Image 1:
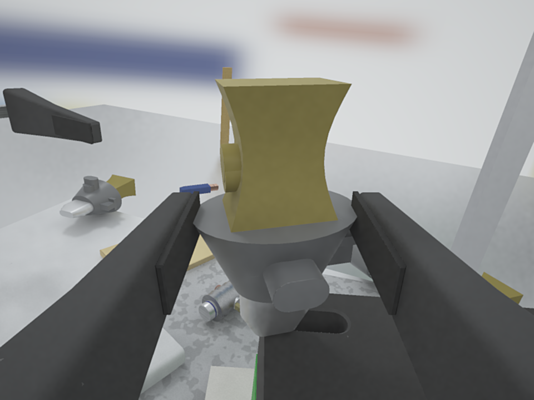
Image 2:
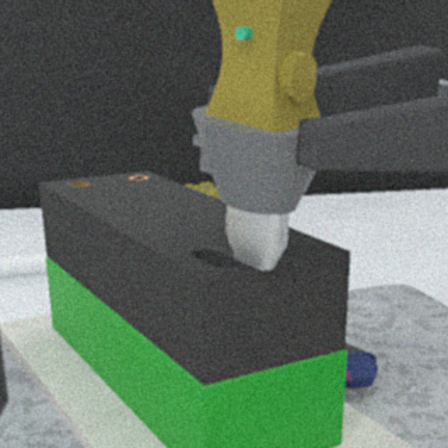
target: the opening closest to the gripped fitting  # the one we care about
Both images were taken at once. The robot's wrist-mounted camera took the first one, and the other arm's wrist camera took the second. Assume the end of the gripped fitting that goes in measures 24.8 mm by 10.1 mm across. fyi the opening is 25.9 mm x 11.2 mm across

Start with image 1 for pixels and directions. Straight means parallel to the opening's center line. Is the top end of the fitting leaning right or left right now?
Left

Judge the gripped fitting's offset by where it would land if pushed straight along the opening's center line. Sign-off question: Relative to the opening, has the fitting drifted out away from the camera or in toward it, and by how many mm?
In toward the camera, 9.5 mm

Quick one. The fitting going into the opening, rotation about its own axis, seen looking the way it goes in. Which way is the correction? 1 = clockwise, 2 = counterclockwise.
1

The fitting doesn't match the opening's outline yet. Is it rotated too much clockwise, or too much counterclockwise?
It's rotated too much counterclockwise.

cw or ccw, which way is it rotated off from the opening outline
ccw

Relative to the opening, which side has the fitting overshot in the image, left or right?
Left

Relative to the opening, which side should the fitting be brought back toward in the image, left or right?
Right

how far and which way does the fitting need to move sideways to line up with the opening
14.0 mm right

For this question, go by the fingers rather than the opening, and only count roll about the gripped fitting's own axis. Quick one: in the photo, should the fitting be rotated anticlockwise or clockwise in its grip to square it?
It should be rotated clockwise in its grip.
